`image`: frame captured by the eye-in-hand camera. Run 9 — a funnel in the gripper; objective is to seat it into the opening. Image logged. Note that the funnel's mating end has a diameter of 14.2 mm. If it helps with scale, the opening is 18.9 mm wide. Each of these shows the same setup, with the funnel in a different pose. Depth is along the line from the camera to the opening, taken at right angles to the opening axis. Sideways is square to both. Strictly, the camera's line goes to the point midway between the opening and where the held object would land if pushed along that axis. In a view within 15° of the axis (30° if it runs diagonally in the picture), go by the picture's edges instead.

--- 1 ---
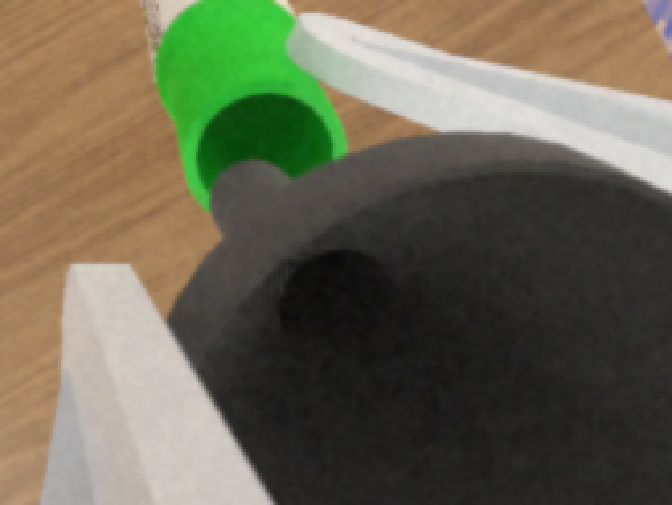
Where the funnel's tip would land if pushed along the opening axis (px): (245, 183)

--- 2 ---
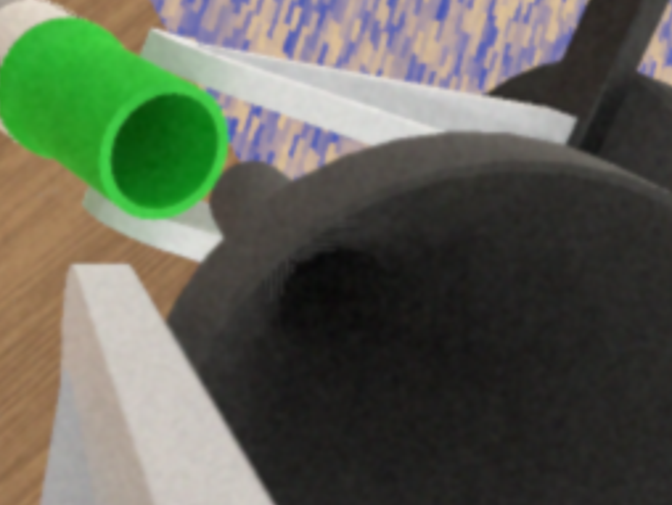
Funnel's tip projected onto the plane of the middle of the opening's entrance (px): (156, 142)

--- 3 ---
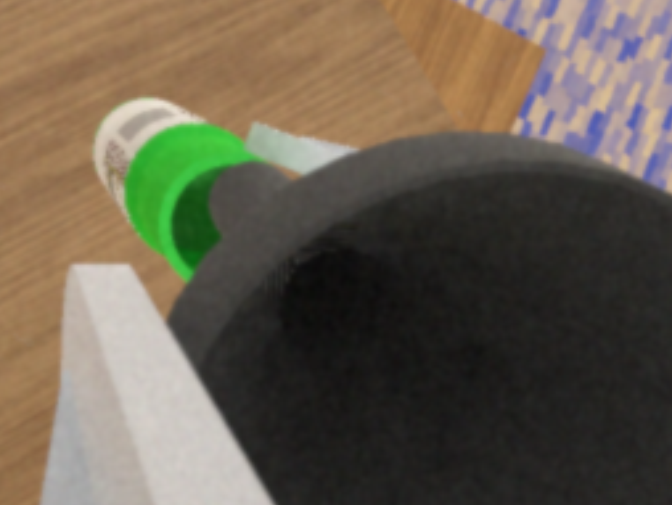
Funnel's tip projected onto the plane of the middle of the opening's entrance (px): (219, 179)

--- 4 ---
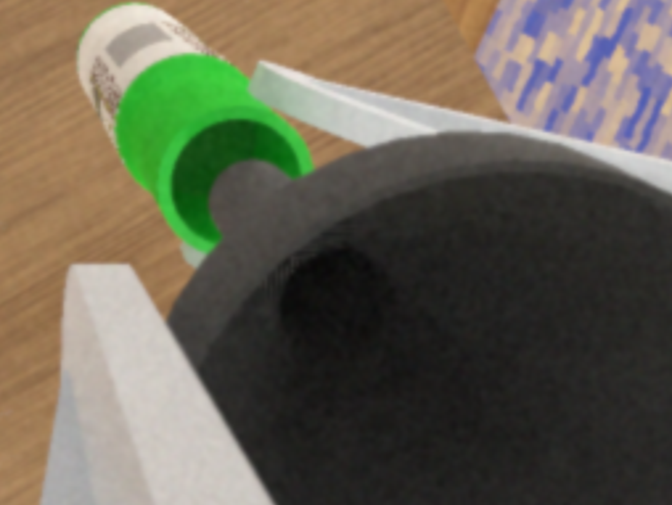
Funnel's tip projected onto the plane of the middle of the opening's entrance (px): (236, 183)

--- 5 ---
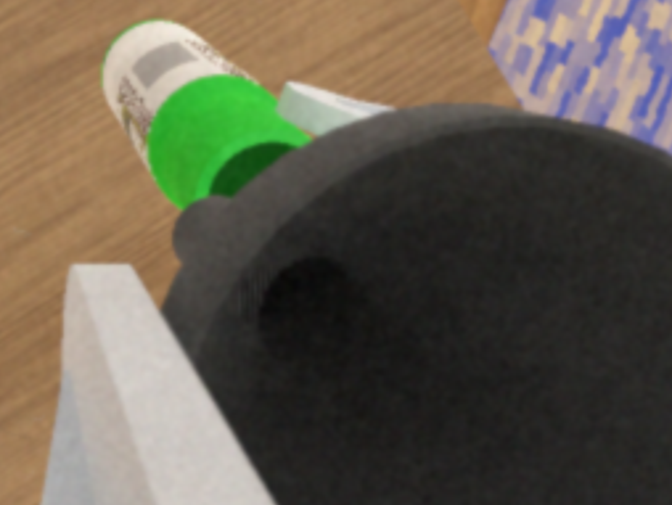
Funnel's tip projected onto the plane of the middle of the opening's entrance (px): (192, 206)

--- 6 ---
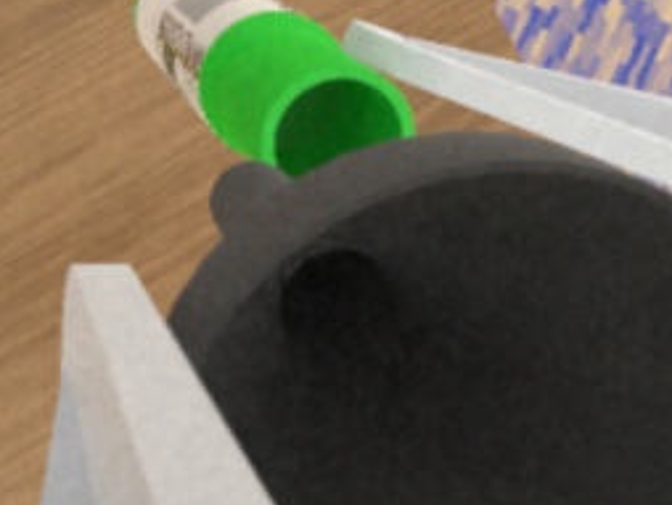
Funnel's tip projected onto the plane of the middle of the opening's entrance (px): (230, 175)
